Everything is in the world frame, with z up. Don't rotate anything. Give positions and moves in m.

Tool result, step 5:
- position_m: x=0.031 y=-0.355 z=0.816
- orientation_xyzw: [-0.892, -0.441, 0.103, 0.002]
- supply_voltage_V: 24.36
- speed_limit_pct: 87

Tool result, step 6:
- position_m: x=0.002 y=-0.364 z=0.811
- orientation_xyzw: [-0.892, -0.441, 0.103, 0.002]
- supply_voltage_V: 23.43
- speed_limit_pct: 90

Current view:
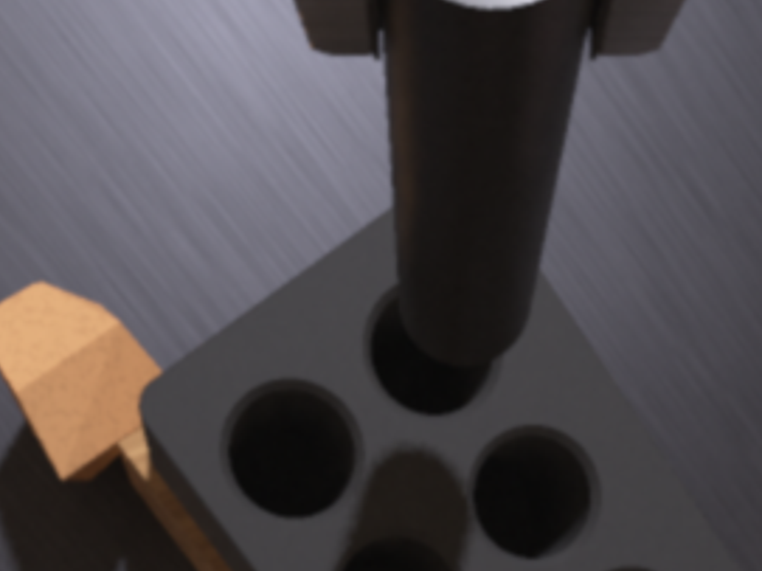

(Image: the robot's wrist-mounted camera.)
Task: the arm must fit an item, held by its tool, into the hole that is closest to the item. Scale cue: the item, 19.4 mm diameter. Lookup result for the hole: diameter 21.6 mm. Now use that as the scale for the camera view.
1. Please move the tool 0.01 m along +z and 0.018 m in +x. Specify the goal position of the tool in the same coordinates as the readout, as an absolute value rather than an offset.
x=0.020 y=-0.364 z=0.821

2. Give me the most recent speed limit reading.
90%

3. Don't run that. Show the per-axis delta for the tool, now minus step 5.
x=-0.029 y=-0.009 z=-0.005
